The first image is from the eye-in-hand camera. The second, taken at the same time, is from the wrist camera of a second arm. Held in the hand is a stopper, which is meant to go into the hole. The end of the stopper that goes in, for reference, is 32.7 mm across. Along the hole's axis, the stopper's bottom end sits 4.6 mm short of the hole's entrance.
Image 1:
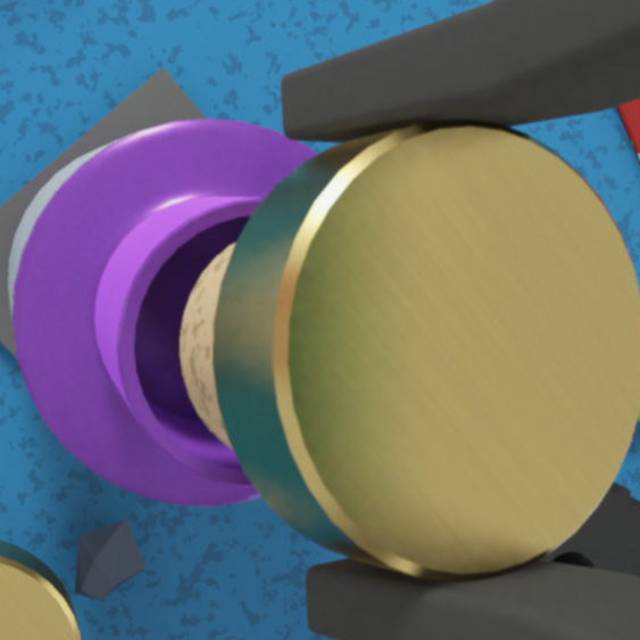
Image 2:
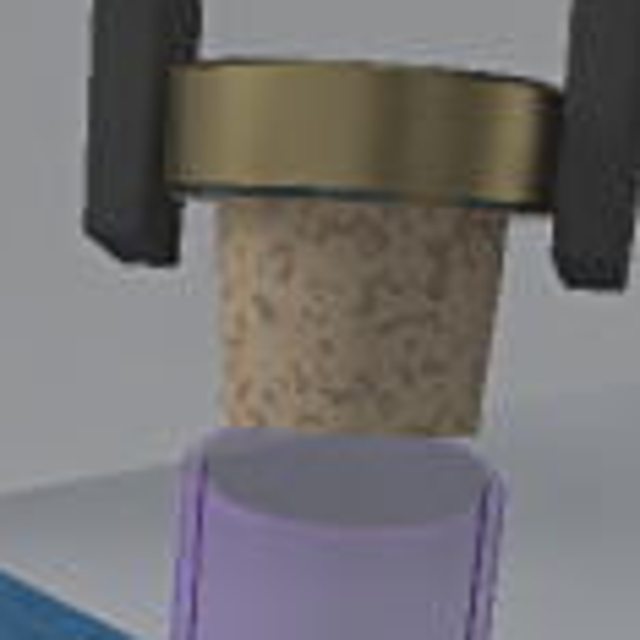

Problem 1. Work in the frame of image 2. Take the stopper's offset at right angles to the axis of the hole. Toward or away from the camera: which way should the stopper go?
Toward the camera

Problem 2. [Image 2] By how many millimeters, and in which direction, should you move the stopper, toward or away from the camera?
2 mm toward the camera

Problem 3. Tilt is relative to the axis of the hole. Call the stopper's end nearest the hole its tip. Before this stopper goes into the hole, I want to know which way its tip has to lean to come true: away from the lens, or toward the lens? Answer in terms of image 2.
Away from the lens
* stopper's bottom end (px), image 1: (287, 346)
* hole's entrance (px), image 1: (264, 344)
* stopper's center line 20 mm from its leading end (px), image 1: (374, 347)
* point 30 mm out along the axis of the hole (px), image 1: (319, 375)
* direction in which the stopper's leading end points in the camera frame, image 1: [-0.51, 0.03, 0.86]
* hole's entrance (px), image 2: (345, 472)
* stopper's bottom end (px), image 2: (350, 428)
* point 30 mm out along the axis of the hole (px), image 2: (368, 218)
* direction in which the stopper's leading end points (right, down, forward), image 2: [-0.06, 1.00, 0.04]
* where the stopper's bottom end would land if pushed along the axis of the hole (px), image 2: (347, 466)
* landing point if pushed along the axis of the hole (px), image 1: (279, 342)

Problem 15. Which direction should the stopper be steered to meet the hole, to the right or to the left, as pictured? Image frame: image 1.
It should be steered to the left.

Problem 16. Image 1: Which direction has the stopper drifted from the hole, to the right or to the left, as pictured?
It has drifted to the right.
